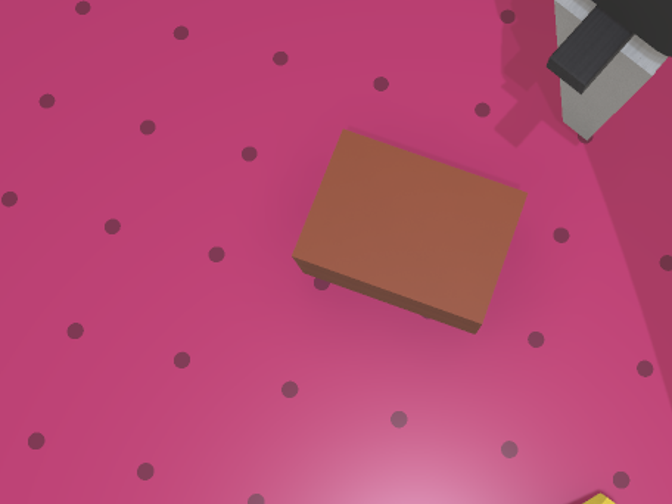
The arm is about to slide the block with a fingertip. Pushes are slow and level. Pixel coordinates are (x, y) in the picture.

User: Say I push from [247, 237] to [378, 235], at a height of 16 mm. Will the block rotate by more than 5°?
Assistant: No.
